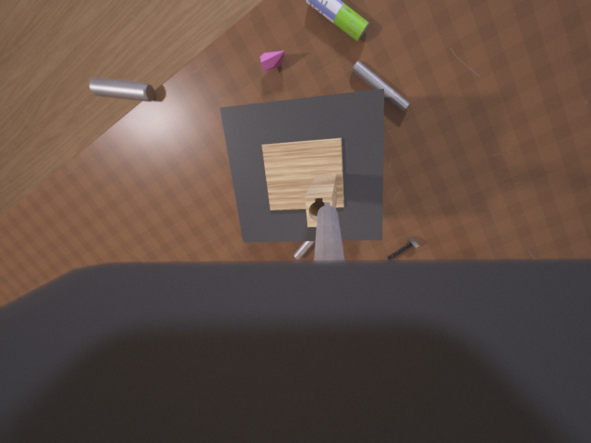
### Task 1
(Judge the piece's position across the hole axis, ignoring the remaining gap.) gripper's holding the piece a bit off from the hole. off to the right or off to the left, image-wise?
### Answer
to the right
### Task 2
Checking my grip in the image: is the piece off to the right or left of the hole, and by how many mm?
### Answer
Right, 4.9 mm
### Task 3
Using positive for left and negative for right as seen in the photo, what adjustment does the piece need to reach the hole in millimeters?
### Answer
+4.9 mm
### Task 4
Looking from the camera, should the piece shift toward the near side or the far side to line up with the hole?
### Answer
Far side
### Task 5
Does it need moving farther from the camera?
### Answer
Yes.
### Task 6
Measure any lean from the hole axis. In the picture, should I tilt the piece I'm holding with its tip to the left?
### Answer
No
